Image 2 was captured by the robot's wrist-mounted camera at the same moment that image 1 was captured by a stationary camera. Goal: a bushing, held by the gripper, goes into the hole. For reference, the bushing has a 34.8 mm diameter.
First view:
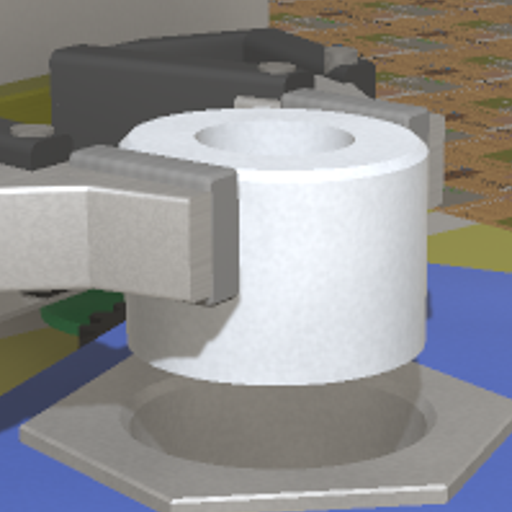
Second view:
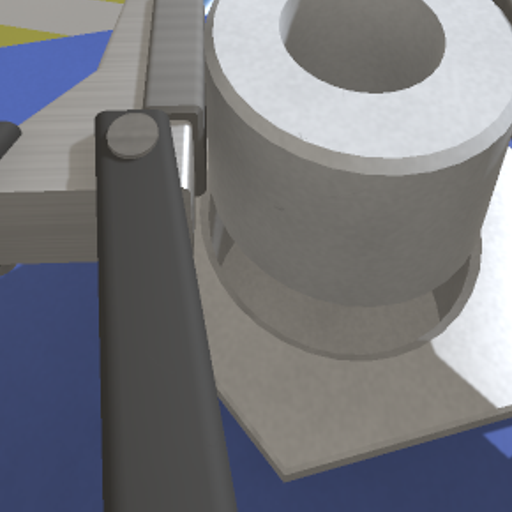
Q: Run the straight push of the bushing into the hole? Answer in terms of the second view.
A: Yes. It's lined up and straight, so slide it straight in.
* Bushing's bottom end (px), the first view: (277,338)
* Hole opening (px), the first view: (279,413)
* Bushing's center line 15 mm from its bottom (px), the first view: (276,212)
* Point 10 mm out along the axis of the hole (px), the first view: (279,332)
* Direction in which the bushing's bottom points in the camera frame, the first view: [-0.05, 0.92, 0.38]
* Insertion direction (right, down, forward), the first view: [-0.05, 0.92, 0.38]
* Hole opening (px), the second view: (337,205)
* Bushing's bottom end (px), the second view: (343,163)
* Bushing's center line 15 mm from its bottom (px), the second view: (353,82)
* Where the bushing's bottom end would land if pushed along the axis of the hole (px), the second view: (338,207)
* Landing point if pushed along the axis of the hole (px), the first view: (278,413)

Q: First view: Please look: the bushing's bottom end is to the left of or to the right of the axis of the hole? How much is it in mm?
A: 0 mm
